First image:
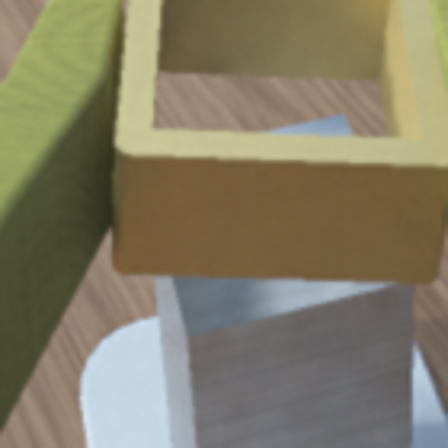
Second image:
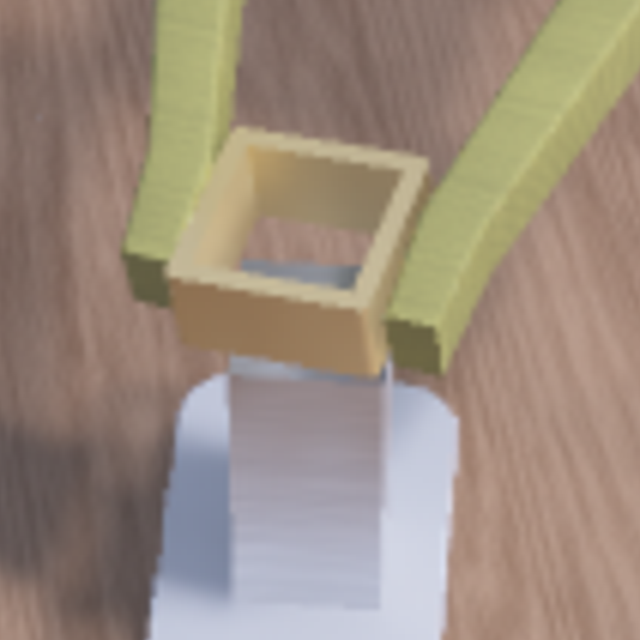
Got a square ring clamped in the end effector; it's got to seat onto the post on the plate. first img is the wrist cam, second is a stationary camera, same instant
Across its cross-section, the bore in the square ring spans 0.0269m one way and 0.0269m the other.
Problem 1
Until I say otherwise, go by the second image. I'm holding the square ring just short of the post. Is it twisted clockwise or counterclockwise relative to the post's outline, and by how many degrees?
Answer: Clockwise, 13.7 degrees.
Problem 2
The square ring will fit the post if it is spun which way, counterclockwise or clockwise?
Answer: counterclockwise
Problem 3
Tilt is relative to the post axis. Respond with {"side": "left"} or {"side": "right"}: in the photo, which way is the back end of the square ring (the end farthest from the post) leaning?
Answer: {"side": "left"}
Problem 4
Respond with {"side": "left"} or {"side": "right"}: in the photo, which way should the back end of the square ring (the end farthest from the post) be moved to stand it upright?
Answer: {"side": "right"}
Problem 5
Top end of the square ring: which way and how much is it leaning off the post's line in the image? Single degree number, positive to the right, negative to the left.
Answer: -6.3°
